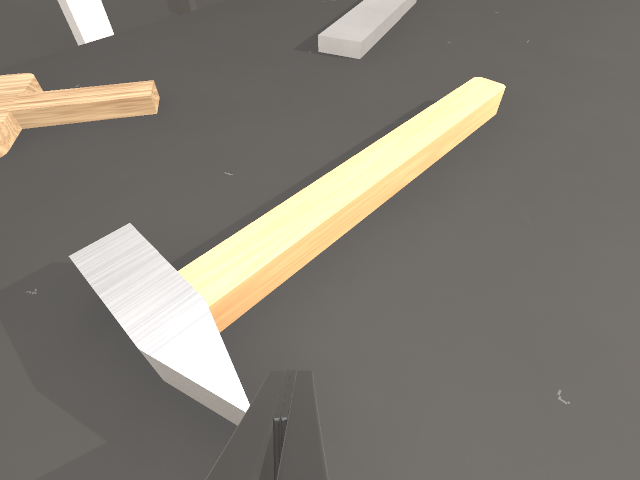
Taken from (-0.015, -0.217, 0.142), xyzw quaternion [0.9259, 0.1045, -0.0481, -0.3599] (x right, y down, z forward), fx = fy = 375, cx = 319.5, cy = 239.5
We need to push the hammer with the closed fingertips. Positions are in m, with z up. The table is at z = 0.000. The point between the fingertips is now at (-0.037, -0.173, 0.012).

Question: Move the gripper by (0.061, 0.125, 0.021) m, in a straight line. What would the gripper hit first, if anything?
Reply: Nothing
